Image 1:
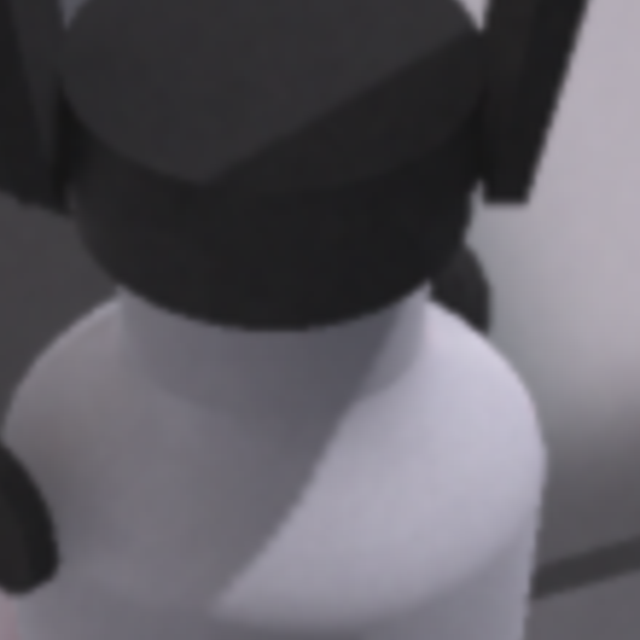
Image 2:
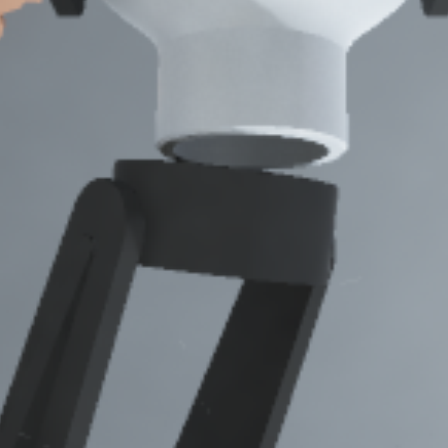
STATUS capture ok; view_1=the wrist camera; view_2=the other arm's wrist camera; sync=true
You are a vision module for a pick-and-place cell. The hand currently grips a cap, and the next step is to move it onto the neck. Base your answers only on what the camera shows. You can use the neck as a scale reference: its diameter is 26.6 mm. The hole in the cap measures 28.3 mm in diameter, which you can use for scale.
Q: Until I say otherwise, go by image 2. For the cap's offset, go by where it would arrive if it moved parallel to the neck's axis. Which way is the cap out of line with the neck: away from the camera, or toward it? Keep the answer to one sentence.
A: It is out of line away from the camera.

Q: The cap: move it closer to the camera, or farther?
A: Closer

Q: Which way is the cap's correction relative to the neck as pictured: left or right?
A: Right

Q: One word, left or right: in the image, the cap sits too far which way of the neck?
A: left

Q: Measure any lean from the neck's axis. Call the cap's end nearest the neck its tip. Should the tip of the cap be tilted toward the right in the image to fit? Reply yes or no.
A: no

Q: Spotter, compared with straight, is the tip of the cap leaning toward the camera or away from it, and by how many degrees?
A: Toward the camera, 7°

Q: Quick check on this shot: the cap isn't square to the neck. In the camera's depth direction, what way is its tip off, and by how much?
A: Toward the camera, 7°
